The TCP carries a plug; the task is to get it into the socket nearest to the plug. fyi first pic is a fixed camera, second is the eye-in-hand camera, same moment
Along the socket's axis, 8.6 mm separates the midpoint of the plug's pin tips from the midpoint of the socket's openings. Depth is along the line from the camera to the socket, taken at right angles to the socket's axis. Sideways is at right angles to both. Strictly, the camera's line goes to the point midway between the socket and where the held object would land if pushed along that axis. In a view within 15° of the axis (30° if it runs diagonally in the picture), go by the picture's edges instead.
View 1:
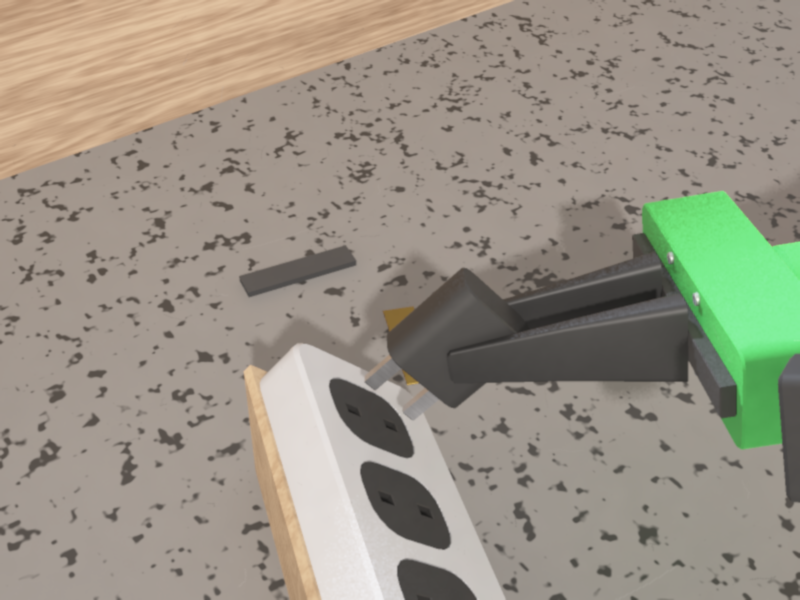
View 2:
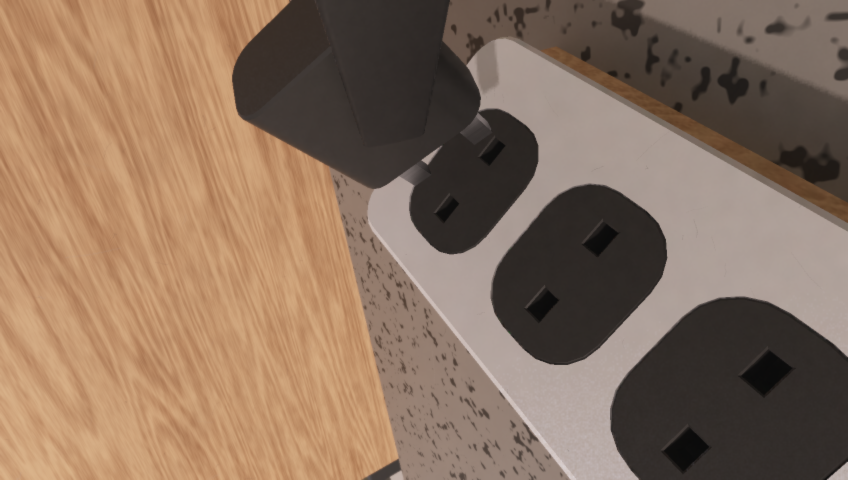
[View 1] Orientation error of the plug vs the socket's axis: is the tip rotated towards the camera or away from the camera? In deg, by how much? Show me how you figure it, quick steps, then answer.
If it were straight, the plug would be seen about 67° from end-on
It's seen about 67° from end-on
Its back end leans 67 - 67 = 0°
Answer: 0°

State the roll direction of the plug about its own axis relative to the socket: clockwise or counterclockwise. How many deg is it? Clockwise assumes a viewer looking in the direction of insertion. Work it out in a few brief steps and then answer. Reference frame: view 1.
Across its tip, its midline runs from [363, 379] to [412, 418]
Matched to the socket, that would run from [365, 388] to [410, 410]
So it's rolled about 21° clockwise
Answer: Clockwise, 21°

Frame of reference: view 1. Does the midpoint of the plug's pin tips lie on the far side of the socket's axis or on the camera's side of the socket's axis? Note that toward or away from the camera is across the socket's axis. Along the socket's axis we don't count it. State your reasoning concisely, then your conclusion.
View 1: tip at [388, 399], socket at [372, 417]
View 2: tip at [451, 155], socket at [468, 179]
Let g be the gap along the axis, d the offset away from view 1's camera, and s the offset downward in view 1
s ≈ -1.0 mm
In view 1 it looks 9.7 mm out along the axis: 0.91 g + 0.42 d = 9.7
In view 2 it looks -3.1 mm across the axis (down is positive): -0.81 d - 0.59 s = -3.1
Solving: g = 8.6 mm, d = 4.6 mm
Answer: Far side
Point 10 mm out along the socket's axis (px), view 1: [389, 402]
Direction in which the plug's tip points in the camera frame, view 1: [-0.71, 0.63, 0.32]
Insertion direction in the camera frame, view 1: [-0.68, 0.66, 0.33]
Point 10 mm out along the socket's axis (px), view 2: [450, 167]
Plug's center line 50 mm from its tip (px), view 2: [332, 65]
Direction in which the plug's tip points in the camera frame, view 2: [0.57, 0.28, 0.77]
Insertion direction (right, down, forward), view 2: [0.60, 0.27, 0.75]
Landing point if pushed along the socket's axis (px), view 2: [467, 166]
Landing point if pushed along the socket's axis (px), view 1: [374, 412]

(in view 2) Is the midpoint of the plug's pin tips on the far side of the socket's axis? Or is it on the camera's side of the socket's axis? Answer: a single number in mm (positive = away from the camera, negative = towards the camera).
3.5
